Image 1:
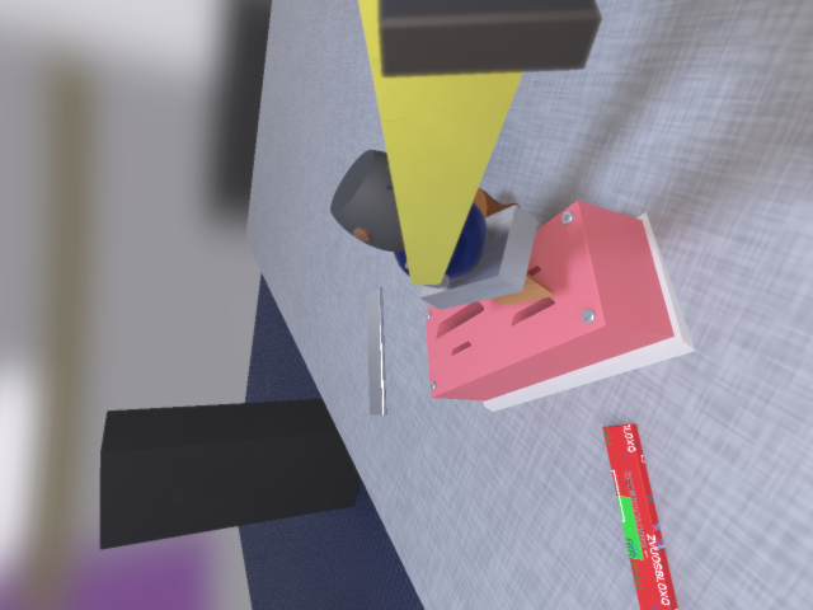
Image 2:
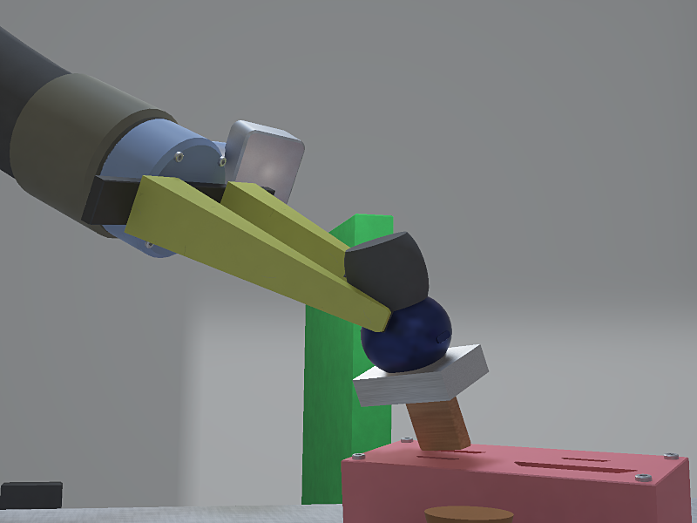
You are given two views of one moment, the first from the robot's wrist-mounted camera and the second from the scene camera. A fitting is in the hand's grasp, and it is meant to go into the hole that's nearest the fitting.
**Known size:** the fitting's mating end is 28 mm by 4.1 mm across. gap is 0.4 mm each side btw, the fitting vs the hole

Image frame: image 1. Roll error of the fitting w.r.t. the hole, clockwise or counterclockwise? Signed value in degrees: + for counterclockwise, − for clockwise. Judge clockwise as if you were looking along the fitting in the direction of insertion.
-11
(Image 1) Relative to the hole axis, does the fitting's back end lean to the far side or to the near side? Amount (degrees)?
1 degree to the near side
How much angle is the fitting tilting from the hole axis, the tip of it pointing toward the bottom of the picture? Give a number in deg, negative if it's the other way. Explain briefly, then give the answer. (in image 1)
Tip at (529, 297)
50 mm back along its center line: (444, 242)
If it were straight, that would be at (431, 279)
The difference has a component of 38.9 px toward the top of the picture
At about 2.54 px/mm, that's 38.9 / 2.54 = 15.3 mm
Its back end leans asin(15.3 / 50) = 18° that way, so its tip points toward the bottom of the picture
Answer: 18
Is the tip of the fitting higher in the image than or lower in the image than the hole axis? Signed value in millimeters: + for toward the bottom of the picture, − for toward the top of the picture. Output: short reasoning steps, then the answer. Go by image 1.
Tip at (529, 297), hole at (531, 310)
Gap along the axis ≈ 1.9 mm
Pushed straight in, it lands at (533, 297)
Its miss has a component of 12.8 px toward the top of the picture
Scale that way ≈ 2.26 px/mm
Offset = 12.8 / 2.26 = 5.7 mm
Answer: -5.7
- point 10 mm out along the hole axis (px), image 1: (513, 307)
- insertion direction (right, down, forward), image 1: [0.89, 0.13, 0.43]
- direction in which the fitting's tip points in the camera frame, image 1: [0.79, 0.42, 0.45]
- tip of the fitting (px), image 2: (443, 448)
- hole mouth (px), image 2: (453, 451)
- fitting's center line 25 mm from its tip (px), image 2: (425, 394)
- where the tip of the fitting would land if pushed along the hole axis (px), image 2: (443, 452)
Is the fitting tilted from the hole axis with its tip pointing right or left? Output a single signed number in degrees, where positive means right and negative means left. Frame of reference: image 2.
15
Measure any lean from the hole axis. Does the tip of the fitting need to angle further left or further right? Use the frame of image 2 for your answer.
Further left
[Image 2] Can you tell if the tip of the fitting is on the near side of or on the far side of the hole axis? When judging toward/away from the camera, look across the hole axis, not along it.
near side
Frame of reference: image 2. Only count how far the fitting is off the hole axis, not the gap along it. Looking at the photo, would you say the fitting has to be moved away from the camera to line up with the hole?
Yes
